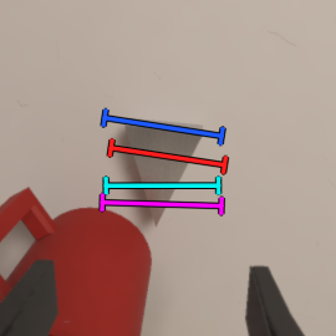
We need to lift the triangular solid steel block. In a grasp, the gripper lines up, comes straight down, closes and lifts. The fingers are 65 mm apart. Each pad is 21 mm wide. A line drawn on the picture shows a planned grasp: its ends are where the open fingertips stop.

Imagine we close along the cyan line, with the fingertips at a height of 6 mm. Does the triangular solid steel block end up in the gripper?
Yes.
